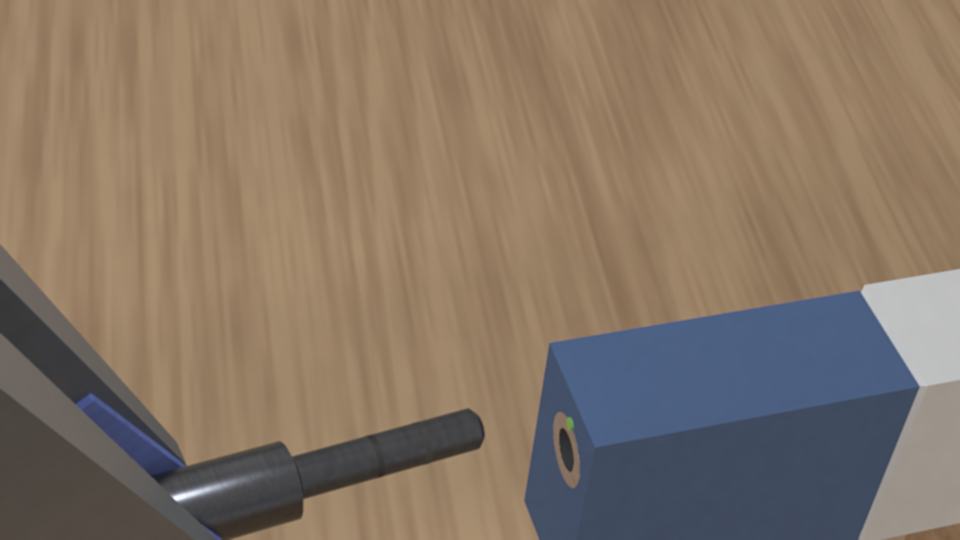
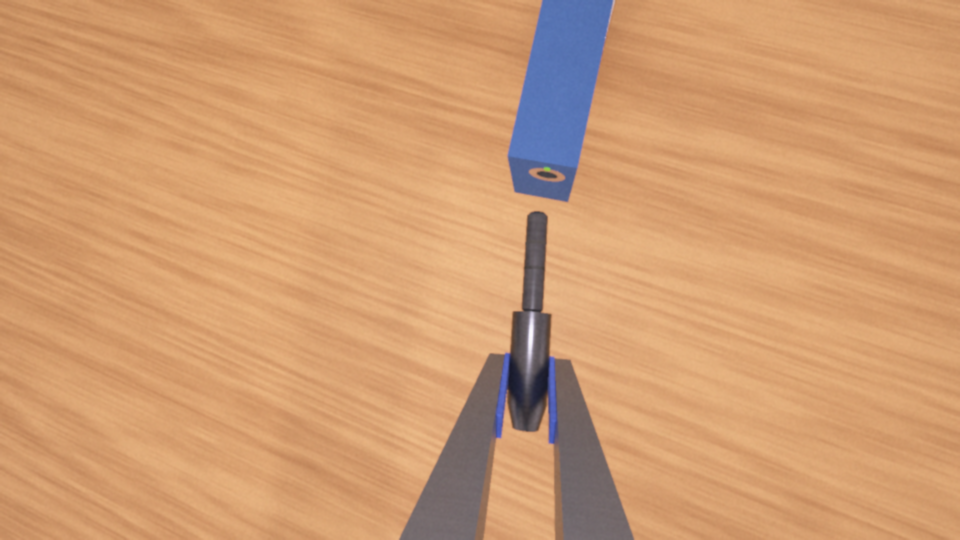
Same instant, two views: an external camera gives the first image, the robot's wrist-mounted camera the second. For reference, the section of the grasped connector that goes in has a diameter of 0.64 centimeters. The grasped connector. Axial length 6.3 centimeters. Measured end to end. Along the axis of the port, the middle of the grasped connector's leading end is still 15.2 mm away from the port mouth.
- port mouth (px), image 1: (566, 449)
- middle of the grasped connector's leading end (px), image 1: (478, 427)
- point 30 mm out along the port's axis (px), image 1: (378, 485)
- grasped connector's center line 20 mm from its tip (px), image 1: (353, 462)
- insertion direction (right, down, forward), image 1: [0.96, -0.15, 0.26]
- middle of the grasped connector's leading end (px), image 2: (537, 213)
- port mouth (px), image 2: (546, 174)
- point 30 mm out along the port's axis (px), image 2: (527, 264)
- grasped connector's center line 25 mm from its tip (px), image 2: (532, 295)
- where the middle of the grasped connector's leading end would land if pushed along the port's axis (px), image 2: (548, 164)
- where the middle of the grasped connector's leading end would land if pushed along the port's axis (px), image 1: (574, 409)
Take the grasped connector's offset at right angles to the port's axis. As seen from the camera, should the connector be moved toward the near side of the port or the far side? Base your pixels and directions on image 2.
far
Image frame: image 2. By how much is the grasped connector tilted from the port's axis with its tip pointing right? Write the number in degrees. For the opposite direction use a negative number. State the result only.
-9
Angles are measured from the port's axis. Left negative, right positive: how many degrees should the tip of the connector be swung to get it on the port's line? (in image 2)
9°
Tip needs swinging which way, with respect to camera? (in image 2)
Toward the camera.
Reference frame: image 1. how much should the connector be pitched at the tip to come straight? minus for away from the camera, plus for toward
+8°
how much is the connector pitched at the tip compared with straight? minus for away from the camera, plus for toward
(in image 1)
-8°
